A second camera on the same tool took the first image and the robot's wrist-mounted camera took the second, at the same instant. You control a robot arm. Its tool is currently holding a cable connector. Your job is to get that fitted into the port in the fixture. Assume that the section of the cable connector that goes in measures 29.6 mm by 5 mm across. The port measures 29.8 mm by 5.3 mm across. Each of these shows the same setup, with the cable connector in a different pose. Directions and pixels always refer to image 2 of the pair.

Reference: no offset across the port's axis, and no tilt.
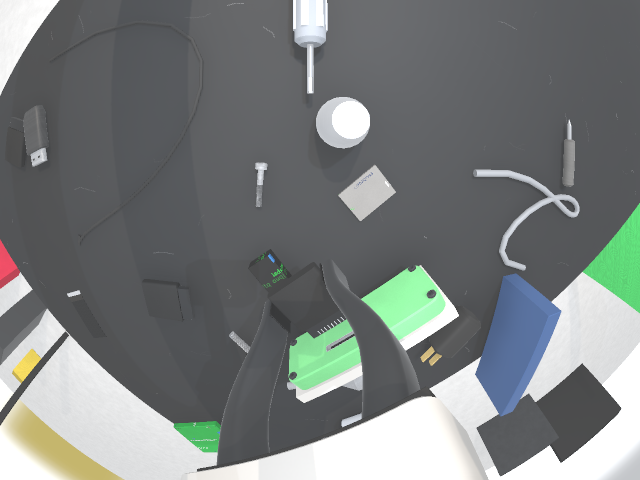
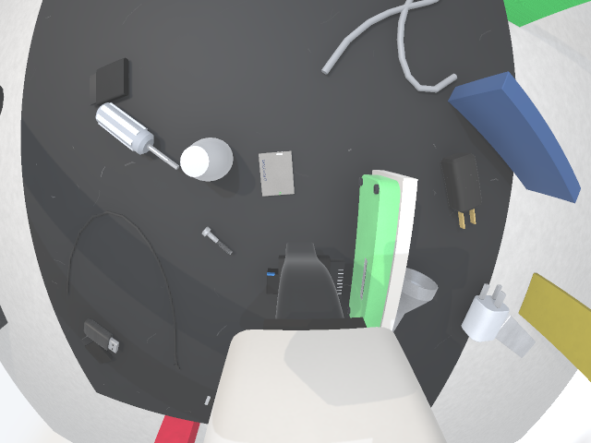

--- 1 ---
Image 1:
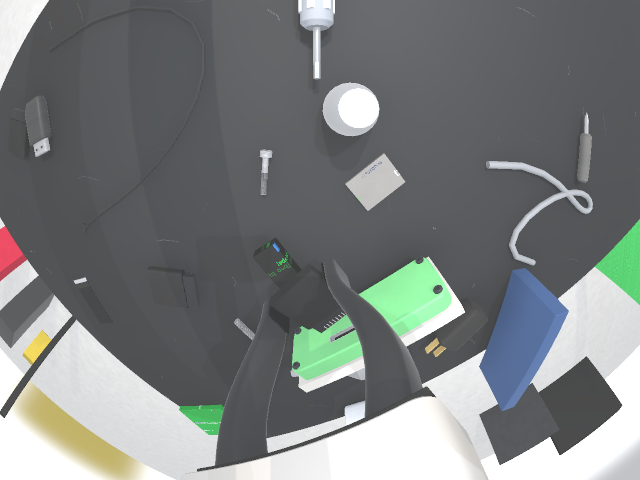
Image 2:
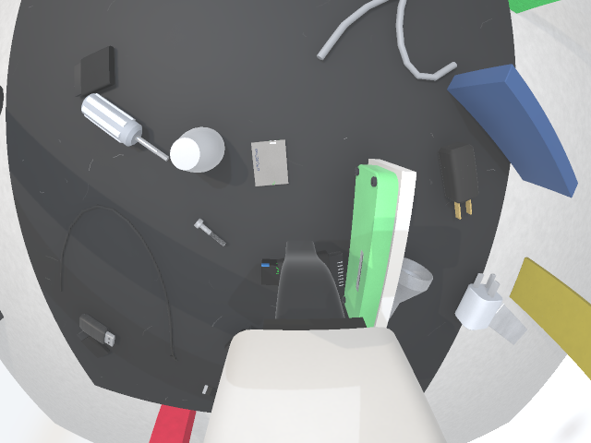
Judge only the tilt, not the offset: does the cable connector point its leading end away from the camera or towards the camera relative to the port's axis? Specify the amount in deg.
away, 3°
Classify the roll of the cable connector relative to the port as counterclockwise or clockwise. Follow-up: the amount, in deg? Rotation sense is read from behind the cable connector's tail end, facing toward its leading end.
counterclockwise, 4°
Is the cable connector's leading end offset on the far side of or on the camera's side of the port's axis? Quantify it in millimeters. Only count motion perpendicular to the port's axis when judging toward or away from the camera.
far side, 3 mm
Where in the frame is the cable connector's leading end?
[342, 271]

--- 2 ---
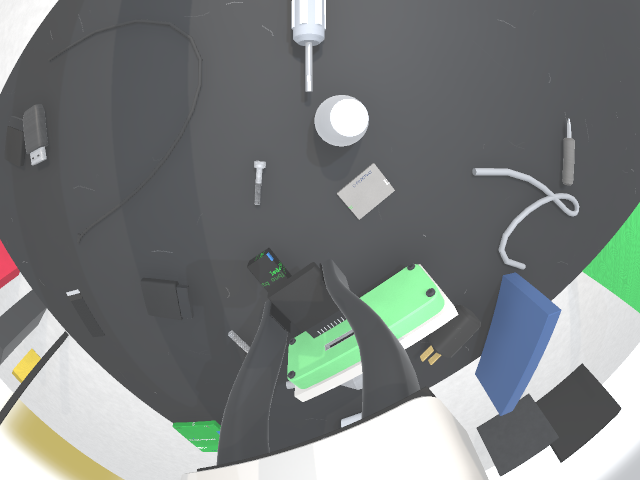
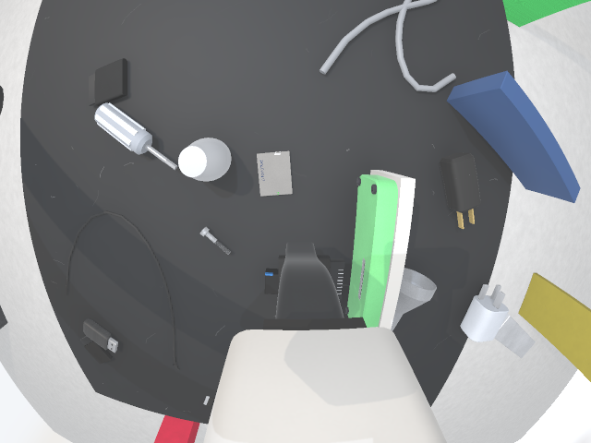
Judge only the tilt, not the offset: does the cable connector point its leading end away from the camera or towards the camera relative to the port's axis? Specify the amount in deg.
0°
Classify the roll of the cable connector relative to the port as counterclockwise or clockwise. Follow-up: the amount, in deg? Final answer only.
0°
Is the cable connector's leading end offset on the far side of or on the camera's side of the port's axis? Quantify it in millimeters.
0 mm
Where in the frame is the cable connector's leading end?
[342, 280]

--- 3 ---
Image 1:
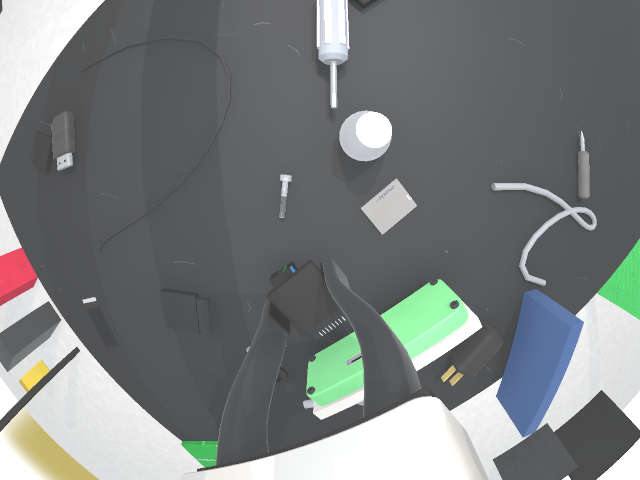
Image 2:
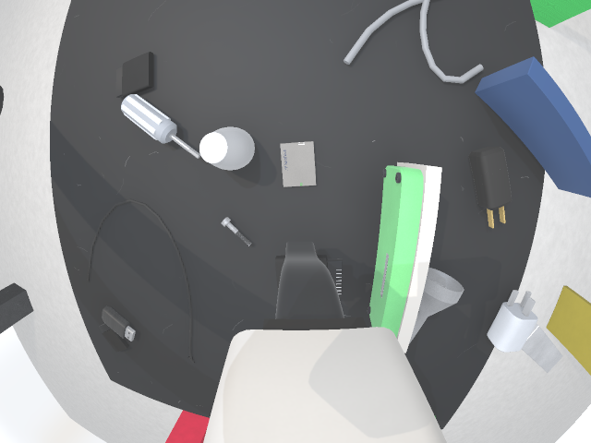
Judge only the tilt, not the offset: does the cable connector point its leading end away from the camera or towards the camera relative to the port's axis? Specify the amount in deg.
towards, 2°
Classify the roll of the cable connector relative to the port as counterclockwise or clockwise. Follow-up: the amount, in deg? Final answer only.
clockwise, 1°
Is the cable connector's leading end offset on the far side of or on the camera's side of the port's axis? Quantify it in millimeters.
far side, 6 mm
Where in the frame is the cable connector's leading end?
[342, 280]
